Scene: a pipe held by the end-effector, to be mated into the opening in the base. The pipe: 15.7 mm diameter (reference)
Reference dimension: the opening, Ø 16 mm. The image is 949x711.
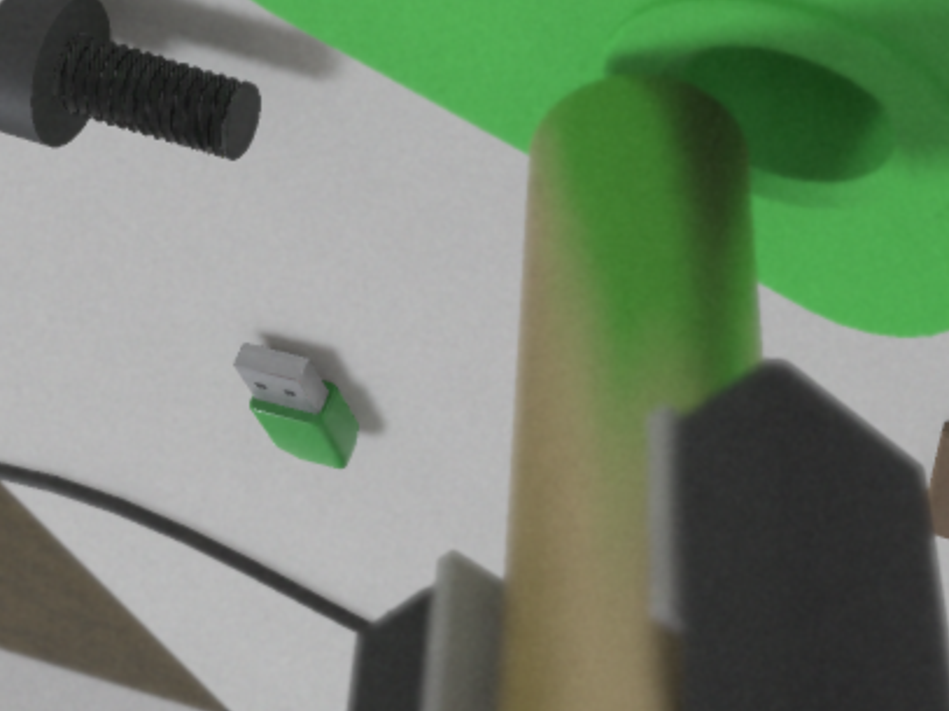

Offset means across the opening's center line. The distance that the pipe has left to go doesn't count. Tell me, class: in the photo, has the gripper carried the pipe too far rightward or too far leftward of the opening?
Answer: It has carried it too far leftward.

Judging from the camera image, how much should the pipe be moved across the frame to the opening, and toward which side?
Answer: 9 mm toward the right

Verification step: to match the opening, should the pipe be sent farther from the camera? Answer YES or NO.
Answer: NO

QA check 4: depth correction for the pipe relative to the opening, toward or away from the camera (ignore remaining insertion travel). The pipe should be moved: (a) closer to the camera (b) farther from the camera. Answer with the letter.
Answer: a

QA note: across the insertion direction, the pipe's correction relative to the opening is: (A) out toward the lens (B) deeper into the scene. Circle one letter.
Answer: A

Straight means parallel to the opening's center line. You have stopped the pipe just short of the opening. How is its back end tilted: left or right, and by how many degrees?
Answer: Right, 14.2°

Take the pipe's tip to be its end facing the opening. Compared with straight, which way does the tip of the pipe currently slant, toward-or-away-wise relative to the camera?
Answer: Away from the camera
